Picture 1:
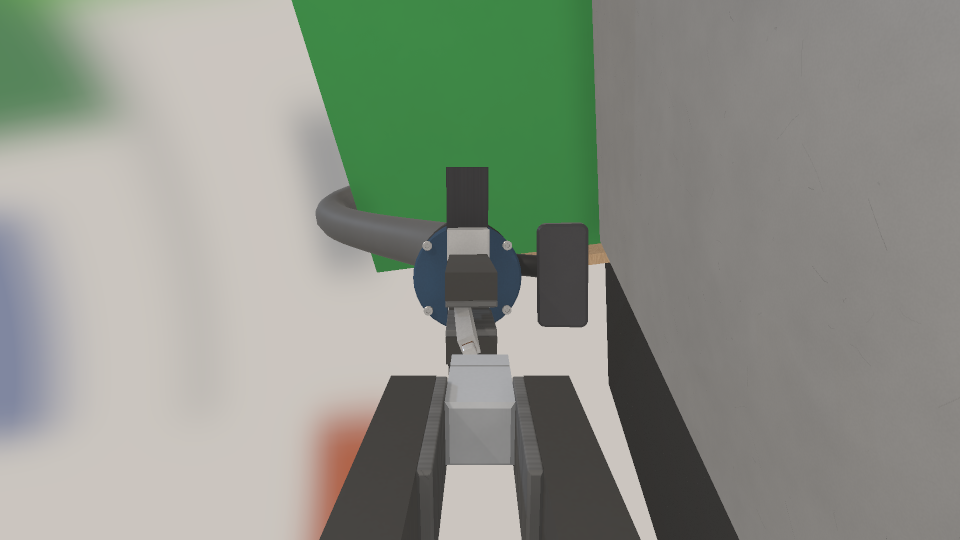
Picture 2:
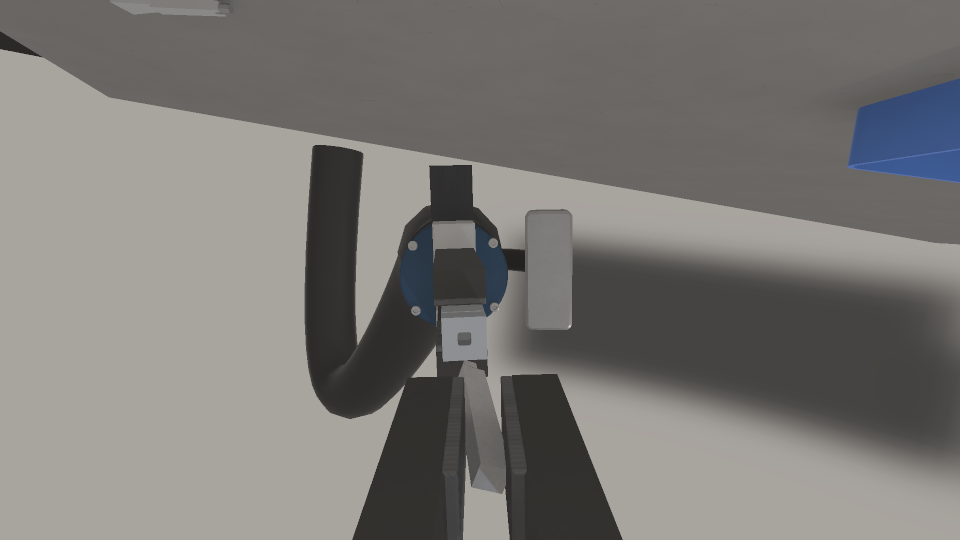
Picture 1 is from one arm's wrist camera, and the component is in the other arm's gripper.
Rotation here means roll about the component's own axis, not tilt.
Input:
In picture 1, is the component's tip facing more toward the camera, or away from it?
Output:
Toward

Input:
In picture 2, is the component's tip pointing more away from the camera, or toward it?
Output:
Away

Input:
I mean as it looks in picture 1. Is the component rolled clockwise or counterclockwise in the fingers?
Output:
Counterclockwise

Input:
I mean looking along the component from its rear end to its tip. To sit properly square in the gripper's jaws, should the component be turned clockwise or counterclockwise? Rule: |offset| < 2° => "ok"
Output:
Counterclockwise

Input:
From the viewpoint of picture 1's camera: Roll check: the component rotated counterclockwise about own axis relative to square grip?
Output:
Yes

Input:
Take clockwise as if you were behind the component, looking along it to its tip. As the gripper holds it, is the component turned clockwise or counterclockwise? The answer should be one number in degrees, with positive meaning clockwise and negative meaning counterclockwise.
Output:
+21
